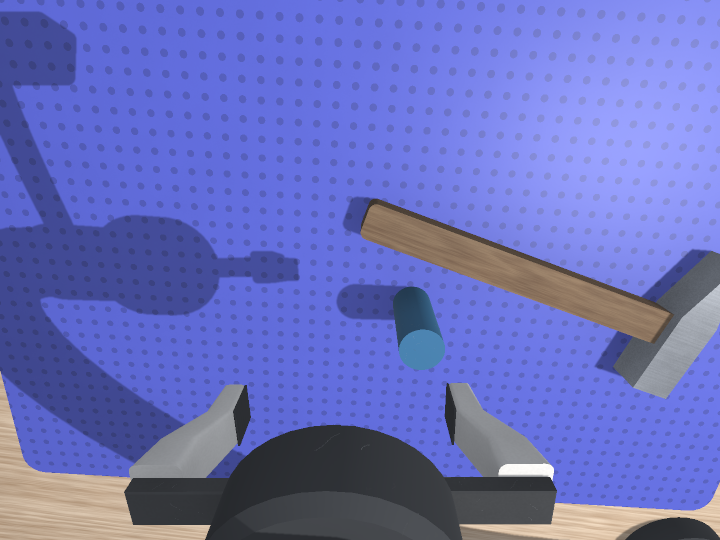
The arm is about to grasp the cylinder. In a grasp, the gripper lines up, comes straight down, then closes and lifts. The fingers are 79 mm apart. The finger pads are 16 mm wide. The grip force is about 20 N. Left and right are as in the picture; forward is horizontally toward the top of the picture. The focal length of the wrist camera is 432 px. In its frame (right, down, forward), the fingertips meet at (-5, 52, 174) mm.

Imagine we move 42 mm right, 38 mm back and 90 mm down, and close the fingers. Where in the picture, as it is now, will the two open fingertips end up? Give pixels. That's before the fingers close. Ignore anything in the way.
(357, 361) and (484, 360)

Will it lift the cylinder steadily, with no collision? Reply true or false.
false

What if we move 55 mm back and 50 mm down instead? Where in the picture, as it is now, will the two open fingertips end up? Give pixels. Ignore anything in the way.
(280, 427) and (423, 426)

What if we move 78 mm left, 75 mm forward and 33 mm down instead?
(67, 199) and (255, 196)
